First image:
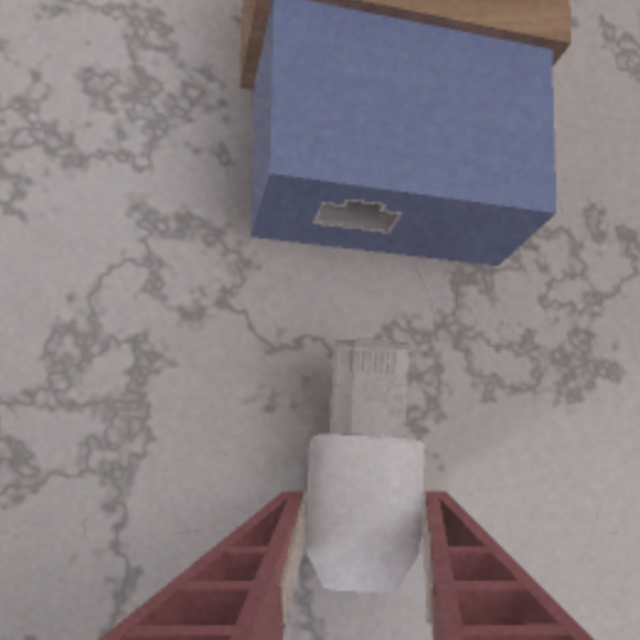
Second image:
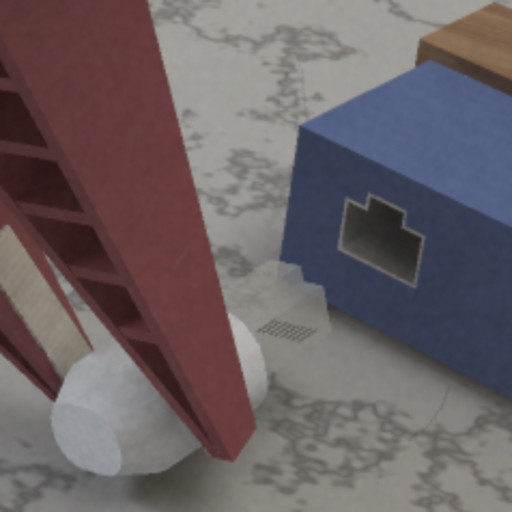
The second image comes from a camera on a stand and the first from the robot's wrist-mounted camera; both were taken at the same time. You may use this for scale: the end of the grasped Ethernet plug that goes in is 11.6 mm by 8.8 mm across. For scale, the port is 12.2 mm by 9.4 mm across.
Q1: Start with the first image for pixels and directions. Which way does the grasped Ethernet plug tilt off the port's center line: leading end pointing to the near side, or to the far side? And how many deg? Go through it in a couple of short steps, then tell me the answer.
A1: If it were straight, the grasped Ethernet plug would be seen about 74° from end-on
It's seen about 80° from end-on
Its back end leans 80 - 74 = 6° to the far side, so its leading end points to the near side
=> Near side, 6 degrees
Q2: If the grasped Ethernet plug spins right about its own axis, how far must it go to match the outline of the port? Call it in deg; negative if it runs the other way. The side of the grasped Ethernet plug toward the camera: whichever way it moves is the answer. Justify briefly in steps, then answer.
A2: Across its leading end, its midline runs from [336, 342] to [409, 346]
Matched to the port, that would run from [336, 340] to [407, 348]
So it's rolled about 16° left
=> 16
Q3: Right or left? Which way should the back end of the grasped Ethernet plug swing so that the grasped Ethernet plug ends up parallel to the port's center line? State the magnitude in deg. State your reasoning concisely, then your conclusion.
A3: Leading end at [372, 344]
30 mm back along its center line: [363, 534]
If it were straight, that would be at [371, 534]
The difference has a component of 8.8 px left
At about 6.45 px/mm, that's 8.8 / 6.45 = 1.4 mm
Its back end leans asin(1.4 / 30) = 3° that way, so its leading end points right
=> Right, 3 degrees
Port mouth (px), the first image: [357, 218]
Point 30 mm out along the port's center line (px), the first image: [355, 398]
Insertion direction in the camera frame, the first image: [0.00, -0.99, 0.15]
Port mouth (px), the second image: [380, 242]
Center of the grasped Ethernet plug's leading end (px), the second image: [294, 300]
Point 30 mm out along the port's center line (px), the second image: [234, 322]
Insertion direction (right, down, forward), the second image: [0.74, -0.38, 0.56]
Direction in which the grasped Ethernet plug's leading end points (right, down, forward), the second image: [0.75, -0.47, 0.48]
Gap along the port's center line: 21.3 mm
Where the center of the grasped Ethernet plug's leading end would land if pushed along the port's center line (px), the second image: [396, 244]
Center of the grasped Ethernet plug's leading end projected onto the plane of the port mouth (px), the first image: [373, 217]
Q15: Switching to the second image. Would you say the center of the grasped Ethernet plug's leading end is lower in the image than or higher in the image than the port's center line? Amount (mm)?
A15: Lower, 1.2 mm
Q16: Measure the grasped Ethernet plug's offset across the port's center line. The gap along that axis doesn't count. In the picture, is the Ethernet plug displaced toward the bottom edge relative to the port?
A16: Yes
